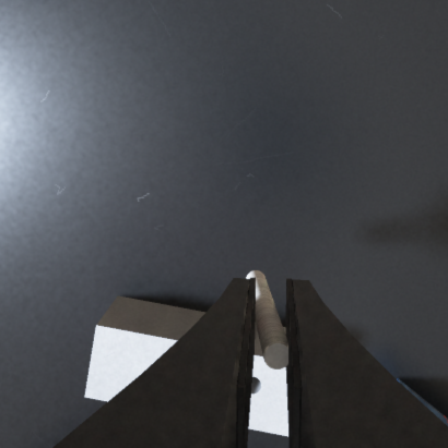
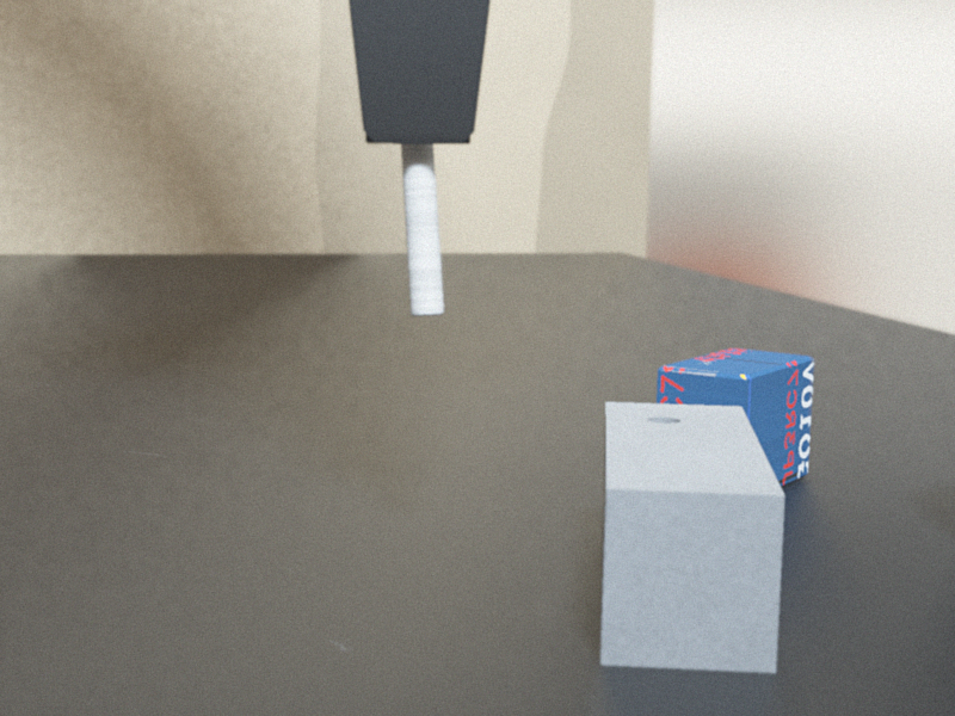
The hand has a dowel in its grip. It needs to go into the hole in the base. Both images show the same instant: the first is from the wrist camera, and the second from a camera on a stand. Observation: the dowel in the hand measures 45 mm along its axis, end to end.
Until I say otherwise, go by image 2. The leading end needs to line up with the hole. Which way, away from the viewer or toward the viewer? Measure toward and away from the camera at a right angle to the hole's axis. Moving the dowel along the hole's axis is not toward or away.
away
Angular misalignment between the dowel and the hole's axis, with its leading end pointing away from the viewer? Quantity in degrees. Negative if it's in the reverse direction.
-6
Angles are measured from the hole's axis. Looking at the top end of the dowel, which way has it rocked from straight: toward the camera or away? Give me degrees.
Away from the camera, 6°
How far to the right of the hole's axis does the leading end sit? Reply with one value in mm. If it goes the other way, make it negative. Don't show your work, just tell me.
-34
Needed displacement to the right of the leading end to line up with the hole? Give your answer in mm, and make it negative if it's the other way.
+34
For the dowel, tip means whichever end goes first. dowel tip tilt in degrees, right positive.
5
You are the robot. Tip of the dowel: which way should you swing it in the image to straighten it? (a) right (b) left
b
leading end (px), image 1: (255, 279)
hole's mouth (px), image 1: (252, 385)
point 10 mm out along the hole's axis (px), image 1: (250, 406)
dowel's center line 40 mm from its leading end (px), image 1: (274, 344)
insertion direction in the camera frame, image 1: [0.04, -0.07, 1.00]
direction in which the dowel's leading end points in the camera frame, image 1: [-0.07, 0.00, 1.00]
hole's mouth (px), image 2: (664, 420)
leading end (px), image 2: (427, 315)
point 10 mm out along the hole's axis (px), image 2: (666, 351)
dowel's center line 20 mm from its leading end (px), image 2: (418, 173)
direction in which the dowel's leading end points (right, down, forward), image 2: [0.06, 1.00, 0.05]
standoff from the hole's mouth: 15 mm
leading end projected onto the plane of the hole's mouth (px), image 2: (425, 417)
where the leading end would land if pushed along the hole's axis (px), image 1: (257, 260)
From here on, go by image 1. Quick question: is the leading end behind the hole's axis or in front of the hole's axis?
in front
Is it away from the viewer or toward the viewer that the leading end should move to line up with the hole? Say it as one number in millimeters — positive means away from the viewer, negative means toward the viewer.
+34
